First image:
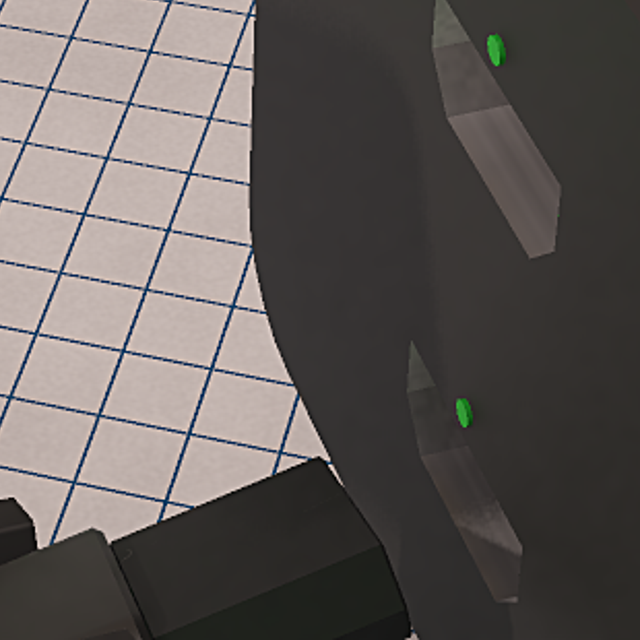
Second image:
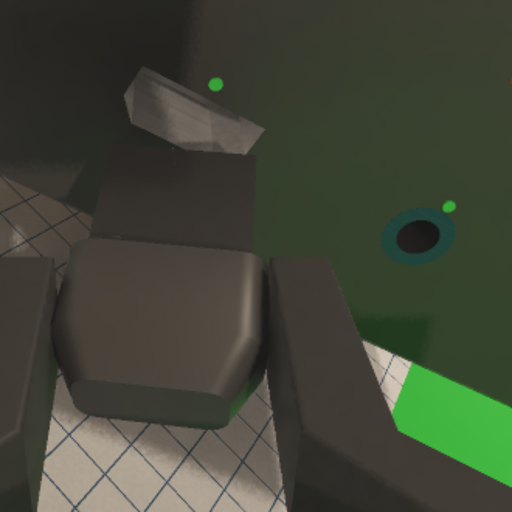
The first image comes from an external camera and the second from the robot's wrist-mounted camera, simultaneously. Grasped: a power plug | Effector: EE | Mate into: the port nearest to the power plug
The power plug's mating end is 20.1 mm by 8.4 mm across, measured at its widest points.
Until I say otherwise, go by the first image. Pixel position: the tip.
(371, 549)
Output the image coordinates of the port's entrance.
(460, 484)
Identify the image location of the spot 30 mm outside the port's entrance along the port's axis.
(60, 577)
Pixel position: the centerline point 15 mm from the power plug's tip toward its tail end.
(178, 629)
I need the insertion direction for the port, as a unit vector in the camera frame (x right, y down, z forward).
[0.96, -0.18, 0.20]
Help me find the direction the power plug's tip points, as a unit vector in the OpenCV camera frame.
[0.93, -0.37, 0.05]
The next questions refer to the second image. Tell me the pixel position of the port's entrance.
(188, 121)
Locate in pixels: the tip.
(183, 168)
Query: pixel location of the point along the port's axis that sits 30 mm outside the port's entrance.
(194, 260)
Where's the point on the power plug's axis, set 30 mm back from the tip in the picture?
(155, 365)
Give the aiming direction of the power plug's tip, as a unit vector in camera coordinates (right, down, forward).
[0.12, -0.65, 0.75]
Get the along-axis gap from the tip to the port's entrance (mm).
7.1 mm
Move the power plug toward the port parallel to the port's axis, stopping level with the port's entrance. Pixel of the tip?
(182, 141)
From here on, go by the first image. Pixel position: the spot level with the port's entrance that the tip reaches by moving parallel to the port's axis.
(463, 527)
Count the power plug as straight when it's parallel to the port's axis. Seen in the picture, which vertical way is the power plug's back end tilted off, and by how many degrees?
Down, 9°
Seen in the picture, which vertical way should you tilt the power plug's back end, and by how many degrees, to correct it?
Up, 9°
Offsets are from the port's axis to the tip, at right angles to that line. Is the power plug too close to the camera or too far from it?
Too far
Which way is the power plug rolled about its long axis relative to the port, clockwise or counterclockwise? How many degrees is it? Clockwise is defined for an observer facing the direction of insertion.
Counterclockwise, 30 degrees
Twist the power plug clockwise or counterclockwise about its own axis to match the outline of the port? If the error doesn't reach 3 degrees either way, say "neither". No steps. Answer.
Clockwise
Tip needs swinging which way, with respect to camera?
Away from the camera.
